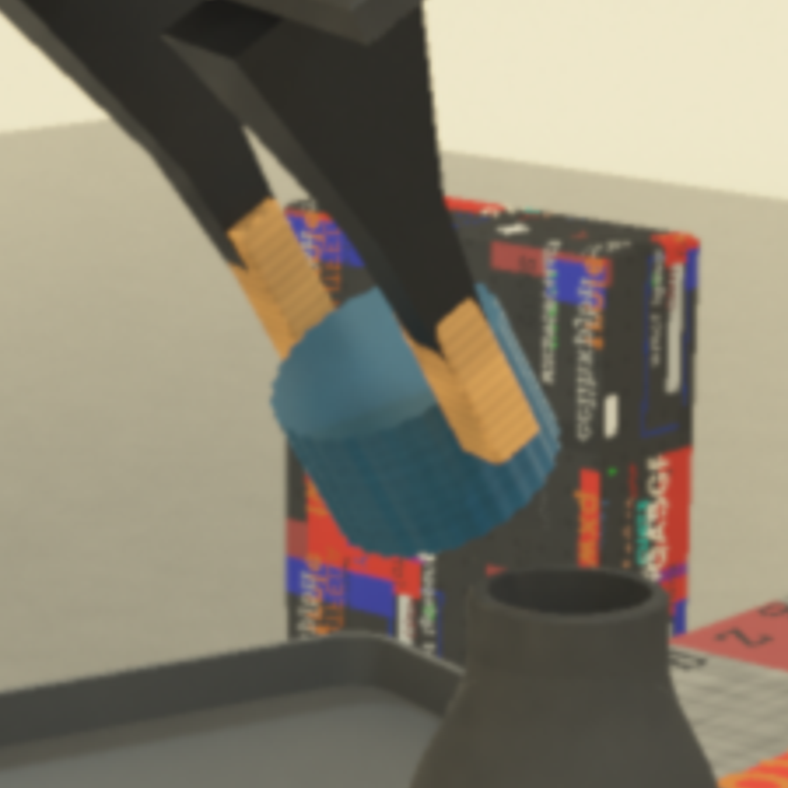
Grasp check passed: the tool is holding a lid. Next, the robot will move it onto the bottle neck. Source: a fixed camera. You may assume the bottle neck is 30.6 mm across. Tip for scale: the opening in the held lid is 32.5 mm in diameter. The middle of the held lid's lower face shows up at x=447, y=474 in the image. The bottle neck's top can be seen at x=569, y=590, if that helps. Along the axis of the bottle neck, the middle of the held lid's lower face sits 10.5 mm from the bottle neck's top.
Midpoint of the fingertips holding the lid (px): x=407, y=396
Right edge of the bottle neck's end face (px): x=666, y=592
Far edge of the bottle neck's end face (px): x=568, y=564
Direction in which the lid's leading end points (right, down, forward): [0.34, 0.67, 0.66]
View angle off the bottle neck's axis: 74°
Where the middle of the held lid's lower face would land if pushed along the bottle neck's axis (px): x=446, y=539
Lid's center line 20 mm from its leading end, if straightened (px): x=448, y=349
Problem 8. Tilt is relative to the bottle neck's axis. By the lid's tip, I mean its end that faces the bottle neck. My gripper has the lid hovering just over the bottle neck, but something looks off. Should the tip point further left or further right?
Further left.
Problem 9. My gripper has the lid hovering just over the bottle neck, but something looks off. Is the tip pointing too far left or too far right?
Too far right.
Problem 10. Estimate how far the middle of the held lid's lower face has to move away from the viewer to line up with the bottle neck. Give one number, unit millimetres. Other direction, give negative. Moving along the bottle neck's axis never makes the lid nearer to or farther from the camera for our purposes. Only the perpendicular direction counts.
-28
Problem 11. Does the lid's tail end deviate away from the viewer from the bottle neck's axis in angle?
No
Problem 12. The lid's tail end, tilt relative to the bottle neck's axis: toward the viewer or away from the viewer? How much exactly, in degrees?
Toward, 24°
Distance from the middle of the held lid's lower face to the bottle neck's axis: 34 mm
